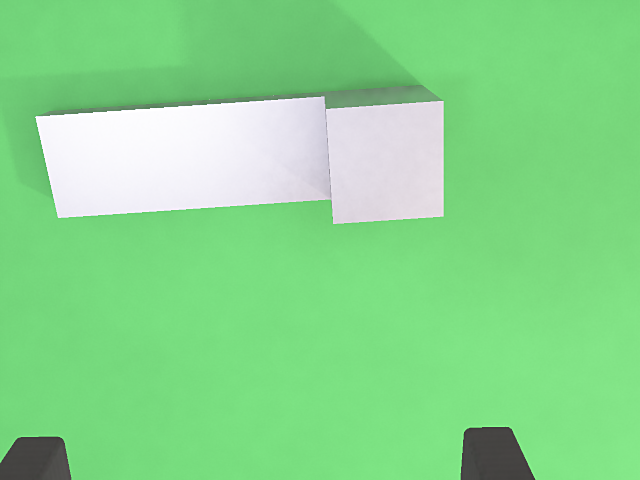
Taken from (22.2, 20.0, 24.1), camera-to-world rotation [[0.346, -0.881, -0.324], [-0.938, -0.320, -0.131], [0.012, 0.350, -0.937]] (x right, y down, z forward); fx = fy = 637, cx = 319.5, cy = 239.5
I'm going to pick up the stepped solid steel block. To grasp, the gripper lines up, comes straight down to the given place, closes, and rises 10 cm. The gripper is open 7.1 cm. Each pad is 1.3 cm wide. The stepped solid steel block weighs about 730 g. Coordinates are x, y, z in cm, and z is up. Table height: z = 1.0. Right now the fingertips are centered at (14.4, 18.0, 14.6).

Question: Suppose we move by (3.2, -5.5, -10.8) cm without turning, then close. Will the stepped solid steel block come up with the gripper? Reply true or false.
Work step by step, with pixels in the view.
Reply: Open fingertips: (367, 221) and (577, 216)
Their height above the table: 2.8 cm
Way in: a finger hits the stepped solid steel block at (344, 222).
Answer: false
